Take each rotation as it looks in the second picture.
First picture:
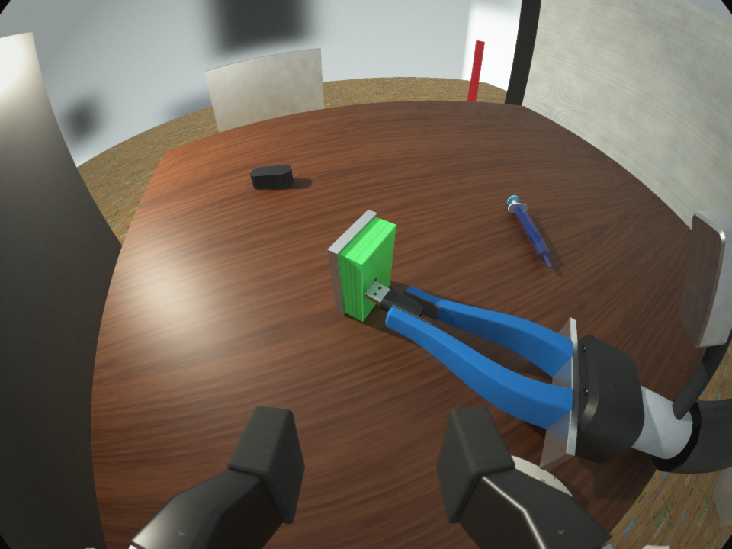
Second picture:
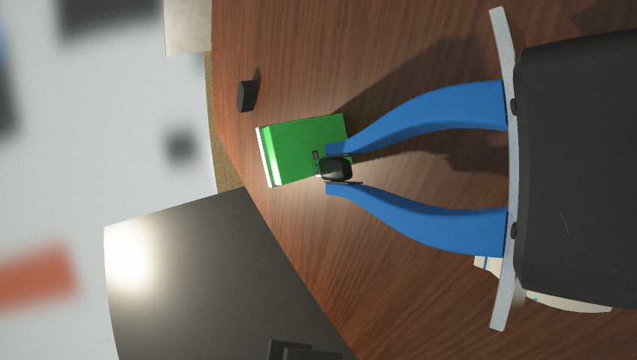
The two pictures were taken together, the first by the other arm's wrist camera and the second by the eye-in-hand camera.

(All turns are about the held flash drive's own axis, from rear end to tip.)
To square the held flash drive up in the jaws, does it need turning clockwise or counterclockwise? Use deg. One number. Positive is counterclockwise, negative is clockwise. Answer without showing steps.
-14

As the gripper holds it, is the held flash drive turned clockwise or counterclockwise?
Counterclockwise
